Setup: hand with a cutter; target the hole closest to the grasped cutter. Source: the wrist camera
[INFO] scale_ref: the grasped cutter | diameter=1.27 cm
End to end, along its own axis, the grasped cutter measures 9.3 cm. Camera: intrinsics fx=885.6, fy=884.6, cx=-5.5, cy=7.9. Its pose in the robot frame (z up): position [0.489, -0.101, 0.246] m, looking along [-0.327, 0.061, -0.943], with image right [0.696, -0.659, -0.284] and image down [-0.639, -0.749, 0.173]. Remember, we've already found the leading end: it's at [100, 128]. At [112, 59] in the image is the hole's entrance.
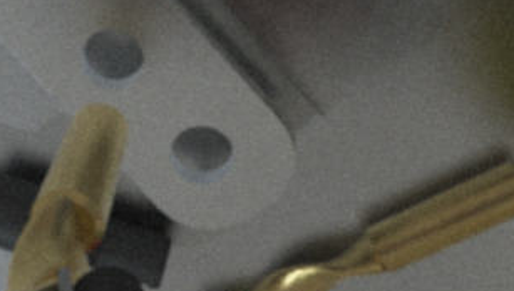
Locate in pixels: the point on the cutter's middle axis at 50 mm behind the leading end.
[56, 252]
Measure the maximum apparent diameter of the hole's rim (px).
64 px
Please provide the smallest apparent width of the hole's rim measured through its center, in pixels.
59 px
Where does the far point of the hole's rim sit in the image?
[104, 88]
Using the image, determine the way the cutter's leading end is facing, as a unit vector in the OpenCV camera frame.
[0.25, -0.27, 0.93]
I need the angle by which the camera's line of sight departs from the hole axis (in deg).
18 deg
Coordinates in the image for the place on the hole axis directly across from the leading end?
[100, 98]
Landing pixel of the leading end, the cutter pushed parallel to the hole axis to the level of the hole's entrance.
[111, 86]
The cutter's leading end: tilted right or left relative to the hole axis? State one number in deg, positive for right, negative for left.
2
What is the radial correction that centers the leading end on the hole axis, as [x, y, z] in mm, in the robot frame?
[4.7, 5.0, 0.5]
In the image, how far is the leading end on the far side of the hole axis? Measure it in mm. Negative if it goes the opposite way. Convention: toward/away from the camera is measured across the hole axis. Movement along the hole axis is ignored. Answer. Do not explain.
6.6
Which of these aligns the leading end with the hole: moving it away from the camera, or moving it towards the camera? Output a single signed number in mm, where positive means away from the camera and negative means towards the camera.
-6.6
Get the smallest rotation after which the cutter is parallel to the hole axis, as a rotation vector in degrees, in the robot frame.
[1, 2, 0]
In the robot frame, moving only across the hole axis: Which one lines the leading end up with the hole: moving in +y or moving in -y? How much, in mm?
+y, 5.0 mm
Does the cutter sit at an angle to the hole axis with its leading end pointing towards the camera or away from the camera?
Towards
